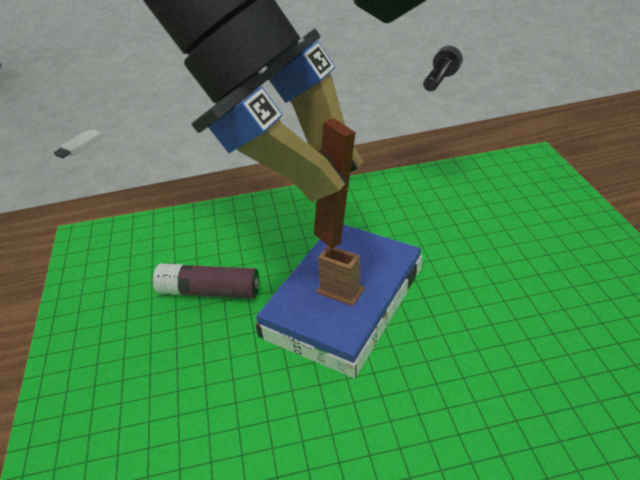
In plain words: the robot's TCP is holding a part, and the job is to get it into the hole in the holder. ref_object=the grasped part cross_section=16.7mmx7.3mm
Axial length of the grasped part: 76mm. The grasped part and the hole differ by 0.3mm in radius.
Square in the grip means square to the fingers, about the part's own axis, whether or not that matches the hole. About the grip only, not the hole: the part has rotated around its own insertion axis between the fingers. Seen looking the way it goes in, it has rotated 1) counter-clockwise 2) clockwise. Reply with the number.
2
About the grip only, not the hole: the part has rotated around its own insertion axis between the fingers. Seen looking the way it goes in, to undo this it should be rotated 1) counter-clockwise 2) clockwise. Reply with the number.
1
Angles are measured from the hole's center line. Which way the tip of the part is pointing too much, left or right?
It points too much to the left.
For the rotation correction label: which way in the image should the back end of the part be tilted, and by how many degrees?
Left, 8°
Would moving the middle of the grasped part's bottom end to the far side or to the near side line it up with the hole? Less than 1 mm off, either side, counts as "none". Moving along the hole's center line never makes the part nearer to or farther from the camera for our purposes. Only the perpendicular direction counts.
near side
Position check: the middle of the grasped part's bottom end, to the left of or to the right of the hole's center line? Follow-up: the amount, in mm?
6.6 mm left
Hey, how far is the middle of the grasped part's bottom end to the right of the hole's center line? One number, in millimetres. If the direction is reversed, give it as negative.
-6.6
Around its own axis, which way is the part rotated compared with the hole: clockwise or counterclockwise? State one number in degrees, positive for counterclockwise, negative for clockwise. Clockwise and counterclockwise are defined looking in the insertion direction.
-20
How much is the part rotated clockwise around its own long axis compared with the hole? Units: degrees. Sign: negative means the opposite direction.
+20
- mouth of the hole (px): (338, 256)
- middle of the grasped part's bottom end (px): (326, 238)
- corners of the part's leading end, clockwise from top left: (313, 233), (322, 229), (340, 244), (331, 248)
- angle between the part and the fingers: 44 degrees
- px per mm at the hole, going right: 1.6
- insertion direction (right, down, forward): [0.06, 0.75, 0.65]
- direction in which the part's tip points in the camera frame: [-0.08, 0.75, 0.66]
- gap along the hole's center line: 12.8 mm
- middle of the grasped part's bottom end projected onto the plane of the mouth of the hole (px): (328, 254)
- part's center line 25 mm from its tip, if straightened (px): (324, 205)
